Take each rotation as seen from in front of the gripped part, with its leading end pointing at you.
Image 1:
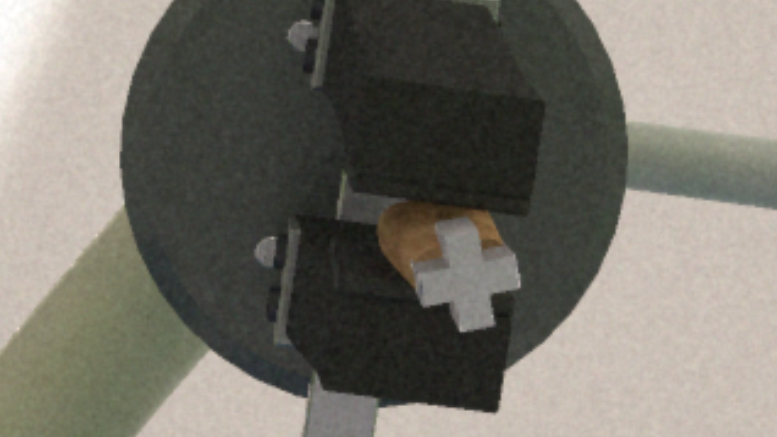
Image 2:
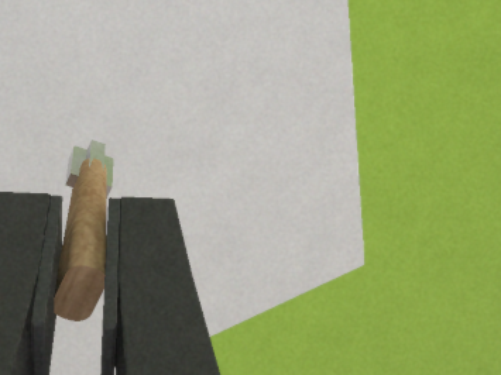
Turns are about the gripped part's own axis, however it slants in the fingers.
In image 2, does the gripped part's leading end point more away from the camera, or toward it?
Away
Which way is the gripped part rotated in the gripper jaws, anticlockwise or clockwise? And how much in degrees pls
19 degrees anticlockwise
